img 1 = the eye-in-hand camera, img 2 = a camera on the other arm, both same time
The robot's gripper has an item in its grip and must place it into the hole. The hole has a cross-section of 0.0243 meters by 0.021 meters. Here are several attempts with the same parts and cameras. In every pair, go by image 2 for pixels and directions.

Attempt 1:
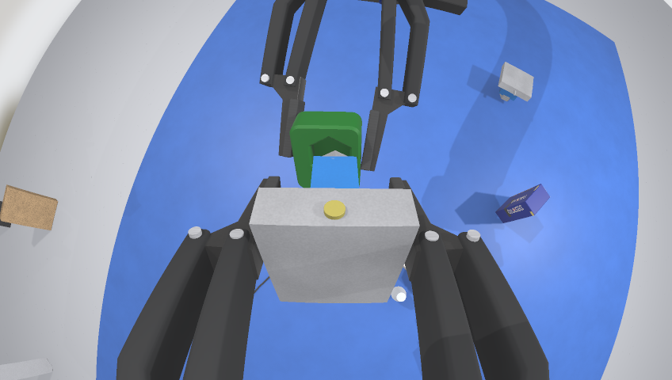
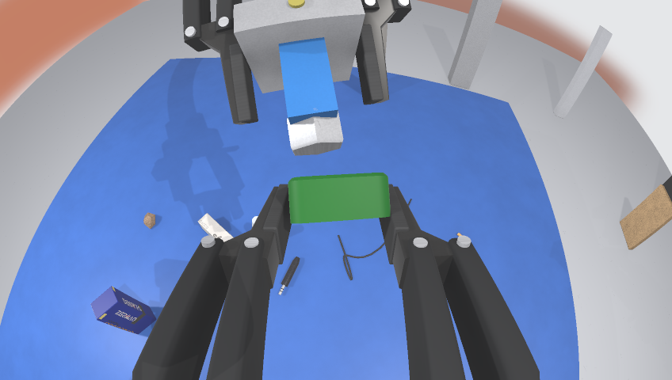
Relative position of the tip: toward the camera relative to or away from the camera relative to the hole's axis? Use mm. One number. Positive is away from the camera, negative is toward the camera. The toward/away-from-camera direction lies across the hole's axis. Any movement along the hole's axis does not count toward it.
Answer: -2.7
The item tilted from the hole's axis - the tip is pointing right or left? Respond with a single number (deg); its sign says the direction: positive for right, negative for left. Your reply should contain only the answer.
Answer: 6
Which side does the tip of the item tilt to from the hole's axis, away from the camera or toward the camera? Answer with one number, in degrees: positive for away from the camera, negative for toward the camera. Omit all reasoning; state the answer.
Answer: -1
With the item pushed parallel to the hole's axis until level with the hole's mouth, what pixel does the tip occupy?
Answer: (319, 179)
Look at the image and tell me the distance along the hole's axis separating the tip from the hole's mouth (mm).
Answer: 12.3

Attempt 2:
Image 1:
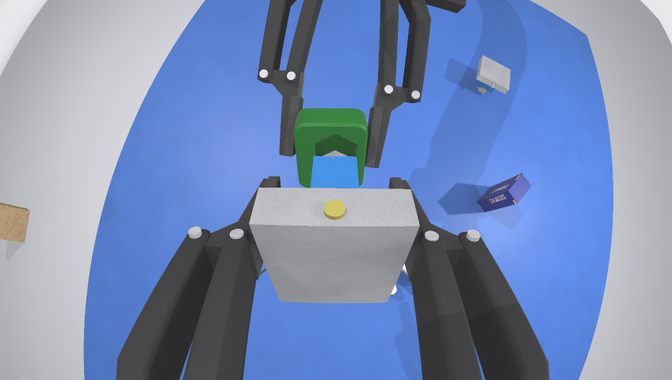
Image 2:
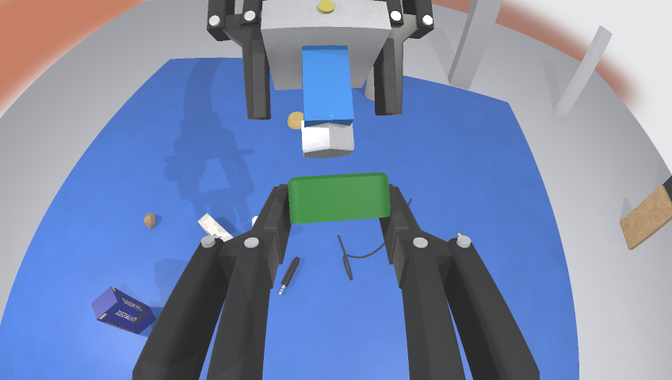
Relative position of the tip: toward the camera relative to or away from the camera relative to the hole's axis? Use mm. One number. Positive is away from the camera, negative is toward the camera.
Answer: 0.1
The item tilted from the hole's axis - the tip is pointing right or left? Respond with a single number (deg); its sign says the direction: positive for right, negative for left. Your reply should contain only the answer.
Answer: 0
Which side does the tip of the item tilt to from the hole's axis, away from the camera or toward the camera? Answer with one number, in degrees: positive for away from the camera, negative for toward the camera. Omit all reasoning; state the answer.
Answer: 0
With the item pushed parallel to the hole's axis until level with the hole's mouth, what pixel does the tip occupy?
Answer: (329, 179)
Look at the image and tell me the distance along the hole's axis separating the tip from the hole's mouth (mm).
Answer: 10.6

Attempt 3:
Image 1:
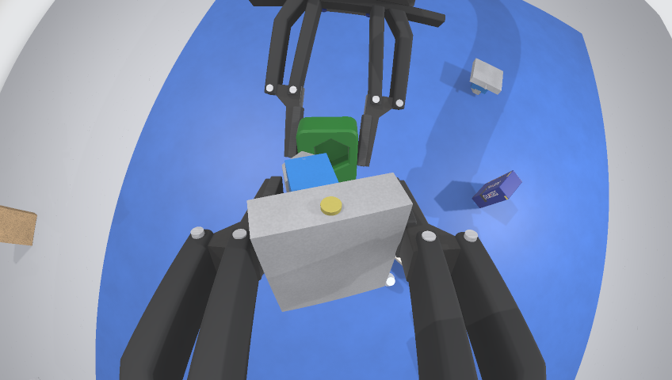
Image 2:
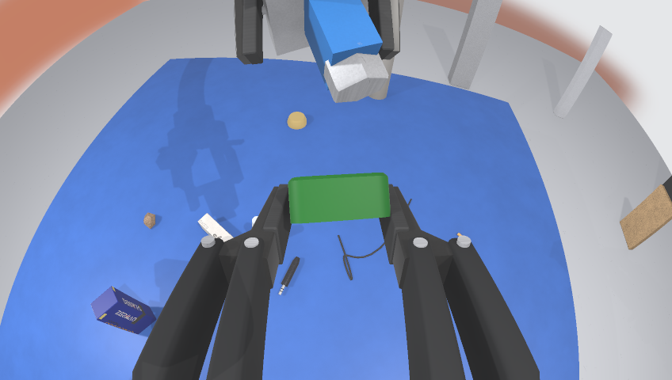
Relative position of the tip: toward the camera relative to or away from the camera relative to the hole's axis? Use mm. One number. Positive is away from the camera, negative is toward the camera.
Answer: -14.7
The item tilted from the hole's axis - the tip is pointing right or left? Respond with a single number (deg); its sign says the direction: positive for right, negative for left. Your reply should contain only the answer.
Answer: 16
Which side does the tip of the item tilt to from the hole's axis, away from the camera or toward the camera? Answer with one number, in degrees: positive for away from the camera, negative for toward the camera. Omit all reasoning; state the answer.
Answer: 2
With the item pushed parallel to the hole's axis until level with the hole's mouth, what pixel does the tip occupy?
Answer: (368, 173)
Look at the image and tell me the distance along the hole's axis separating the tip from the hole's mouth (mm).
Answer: 31.5

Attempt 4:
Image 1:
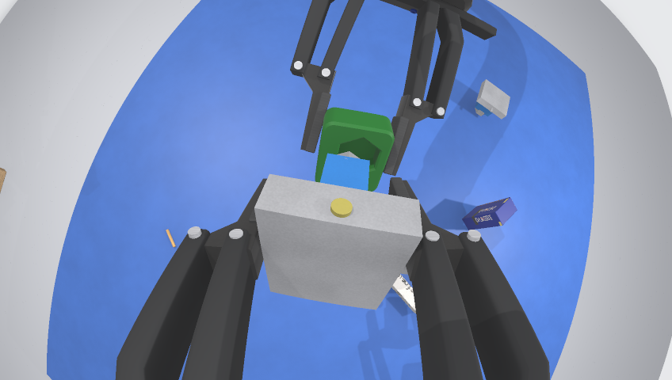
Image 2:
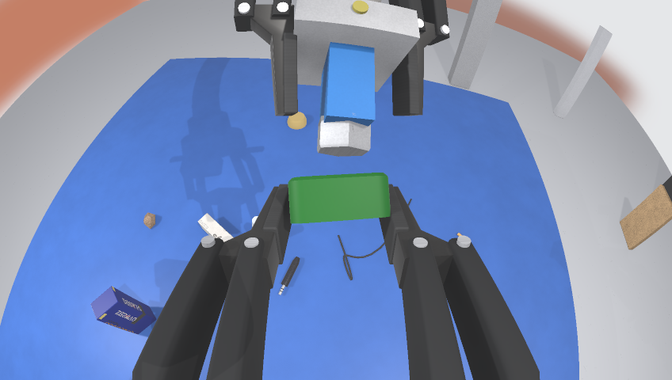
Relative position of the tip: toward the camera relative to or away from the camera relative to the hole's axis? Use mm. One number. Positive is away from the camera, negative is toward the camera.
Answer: 0.5
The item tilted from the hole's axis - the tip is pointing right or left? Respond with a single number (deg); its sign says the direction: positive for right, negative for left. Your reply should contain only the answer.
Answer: -6
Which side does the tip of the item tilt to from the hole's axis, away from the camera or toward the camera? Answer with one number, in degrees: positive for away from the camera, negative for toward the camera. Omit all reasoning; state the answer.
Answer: -1
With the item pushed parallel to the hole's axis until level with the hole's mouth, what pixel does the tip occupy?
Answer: (344, 178)
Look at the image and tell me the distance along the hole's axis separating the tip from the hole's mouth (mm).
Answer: 11.2

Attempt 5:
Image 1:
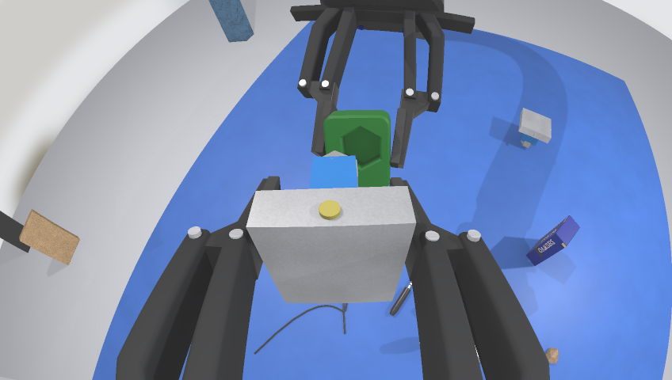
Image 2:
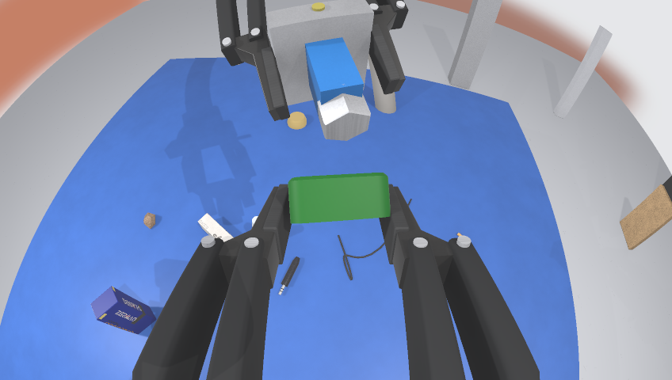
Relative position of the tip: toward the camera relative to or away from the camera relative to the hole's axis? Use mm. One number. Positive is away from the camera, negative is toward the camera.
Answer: 3.9
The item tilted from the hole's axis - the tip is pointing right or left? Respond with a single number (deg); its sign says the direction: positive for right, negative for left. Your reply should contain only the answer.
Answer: 12
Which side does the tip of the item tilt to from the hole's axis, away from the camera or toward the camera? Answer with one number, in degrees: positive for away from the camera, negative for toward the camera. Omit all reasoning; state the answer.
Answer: -17
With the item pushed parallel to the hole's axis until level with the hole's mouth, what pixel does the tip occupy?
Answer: (351, 178)
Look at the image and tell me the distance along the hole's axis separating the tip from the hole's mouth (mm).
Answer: 22.3

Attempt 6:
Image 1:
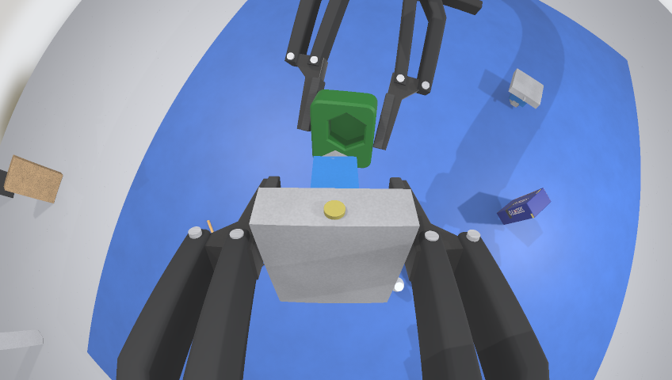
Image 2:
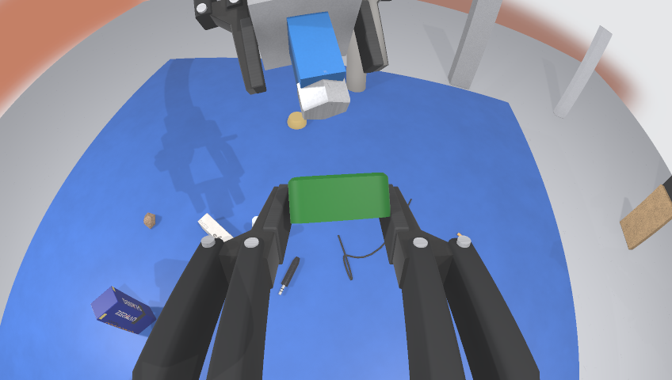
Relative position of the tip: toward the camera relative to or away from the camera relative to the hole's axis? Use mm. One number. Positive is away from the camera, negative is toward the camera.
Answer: 2.0
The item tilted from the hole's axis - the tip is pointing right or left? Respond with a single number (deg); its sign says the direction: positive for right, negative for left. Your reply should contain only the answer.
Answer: 10
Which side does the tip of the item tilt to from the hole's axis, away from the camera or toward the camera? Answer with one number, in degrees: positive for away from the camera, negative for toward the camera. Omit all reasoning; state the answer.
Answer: 0
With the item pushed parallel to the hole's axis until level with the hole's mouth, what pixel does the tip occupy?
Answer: (330, 179)
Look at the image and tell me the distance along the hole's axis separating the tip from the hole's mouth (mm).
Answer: 30.0
